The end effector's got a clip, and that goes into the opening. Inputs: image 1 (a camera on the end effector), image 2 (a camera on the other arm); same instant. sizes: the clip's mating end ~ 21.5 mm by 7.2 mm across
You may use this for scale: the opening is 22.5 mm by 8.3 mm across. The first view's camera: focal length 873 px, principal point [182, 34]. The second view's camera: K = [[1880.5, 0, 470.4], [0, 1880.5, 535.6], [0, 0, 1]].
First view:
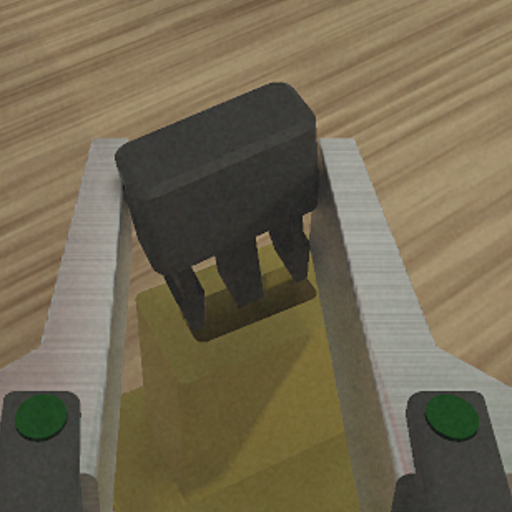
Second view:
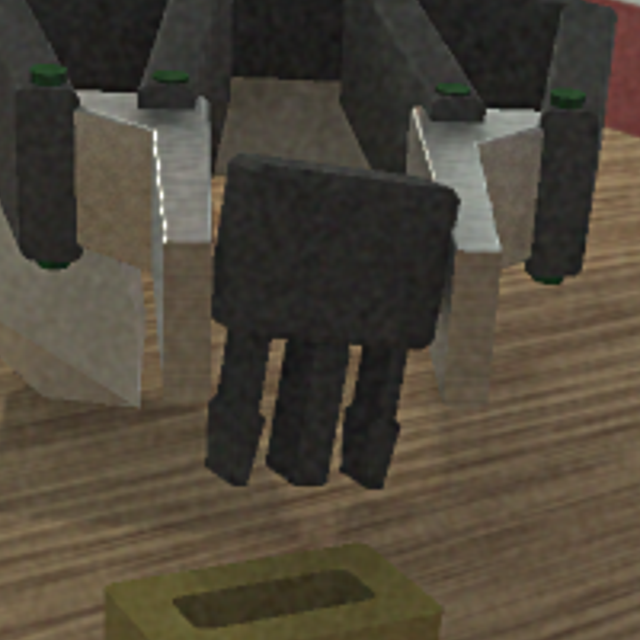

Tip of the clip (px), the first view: [240, 285]
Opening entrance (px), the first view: [248, 301]
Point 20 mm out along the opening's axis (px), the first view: [250, 214]
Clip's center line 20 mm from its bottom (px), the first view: [226, 204]
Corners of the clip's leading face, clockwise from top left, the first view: [173, 294], [285, 242], [308, 277], [193, 332]
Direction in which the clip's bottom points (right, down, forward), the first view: [0.14, 0.75, 0.65]
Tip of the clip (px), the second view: [294, 478]
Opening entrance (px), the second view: [275, 598]
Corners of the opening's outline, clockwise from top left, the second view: [167, 598], [345, 567], [380, 597], [198, 631]
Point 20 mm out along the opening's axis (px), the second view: [286, 433]
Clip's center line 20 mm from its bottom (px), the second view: [325, 305]
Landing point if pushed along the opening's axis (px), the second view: [288, 571]
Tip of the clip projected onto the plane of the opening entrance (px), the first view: [240, 336]
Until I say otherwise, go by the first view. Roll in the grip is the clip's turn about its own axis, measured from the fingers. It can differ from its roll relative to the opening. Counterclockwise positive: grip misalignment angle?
+24°
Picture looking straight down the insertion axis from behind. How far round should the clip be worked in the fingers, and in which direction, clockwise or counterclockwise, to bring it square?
24° clockwise
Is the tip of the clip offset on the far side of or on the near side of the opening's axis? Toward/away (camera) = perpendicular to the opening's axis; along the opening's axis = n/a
Near side
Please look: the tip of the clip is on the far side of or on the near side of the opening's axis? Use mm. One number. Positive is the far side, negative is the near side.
-7
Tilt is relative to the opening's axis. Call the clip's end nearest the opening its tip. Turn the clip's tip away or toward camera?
toward
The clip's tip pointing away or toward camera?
away
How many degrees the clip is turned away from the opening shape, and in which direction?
2° clockwise
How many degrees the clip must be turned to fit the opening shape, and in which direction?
2° counterclockwise
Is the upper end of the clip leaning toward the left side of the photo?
Yes
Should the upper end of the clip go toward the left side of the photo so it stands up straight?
No
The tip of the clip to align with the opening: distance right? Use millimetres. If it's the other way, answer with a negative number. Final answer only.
1
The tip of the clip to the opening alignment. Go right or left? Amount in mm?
1 mm right
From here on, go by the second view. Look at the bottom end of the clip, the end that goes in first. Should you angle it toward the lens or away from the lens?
away
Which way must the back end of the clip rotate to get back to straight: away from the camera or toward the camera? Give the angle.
Toward the camera, 8°
